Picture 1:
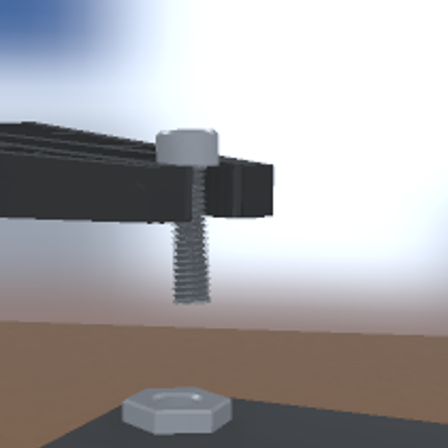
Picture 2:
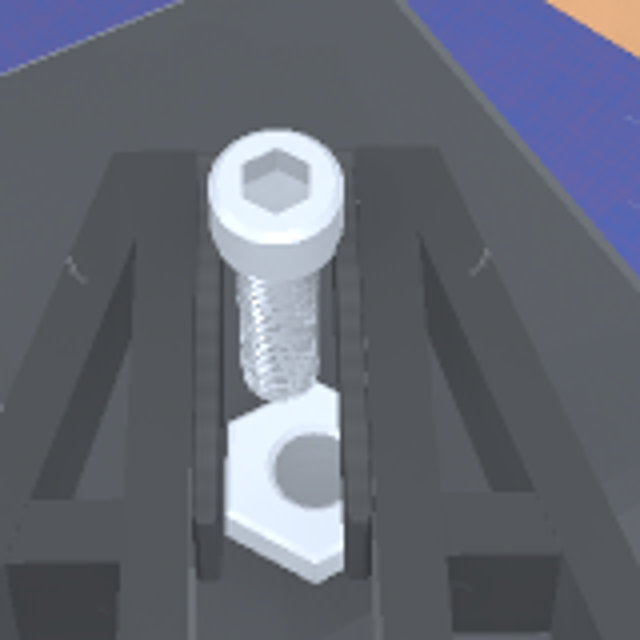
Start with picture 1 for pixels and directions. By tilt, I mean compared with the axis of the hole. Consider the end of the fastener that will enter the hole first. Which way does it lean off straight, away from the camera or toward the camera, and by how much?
Toward the camera, 4°
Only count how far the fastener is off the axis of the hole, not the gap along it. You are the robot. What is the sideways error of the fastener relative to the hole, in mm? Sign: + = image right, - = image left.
+1.6 mm
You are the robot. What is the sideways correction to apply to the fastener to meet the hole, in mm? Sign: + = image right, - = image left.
-1.6 mm
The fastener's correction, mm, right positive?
-1.6 mm
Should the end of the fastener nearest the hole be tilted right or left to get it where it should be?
left
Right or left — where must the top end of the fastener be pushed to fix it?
It must be pushed to the right.
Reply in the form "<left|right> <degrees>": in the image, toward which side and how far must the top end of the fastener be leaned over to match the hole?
right 3
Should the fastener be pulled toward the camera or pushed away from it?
pulled
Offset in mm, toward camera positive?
-1.6 mm
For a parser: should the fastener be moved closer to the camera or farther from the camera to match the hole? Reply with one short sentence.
It should be moved closer to the camera.
